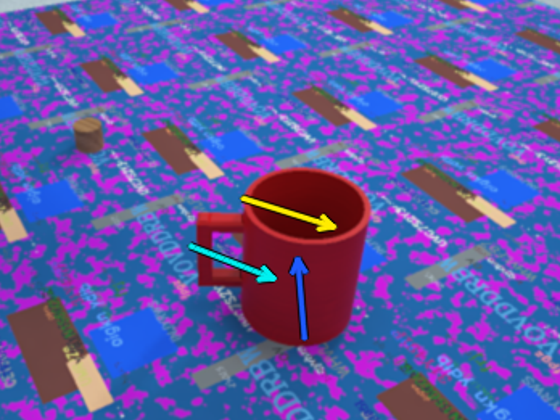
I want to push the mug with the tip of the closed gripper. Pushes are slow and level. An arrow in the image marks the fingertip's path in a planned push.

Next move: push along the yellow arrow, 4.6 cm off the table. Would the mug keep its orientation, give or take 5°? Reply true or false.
false
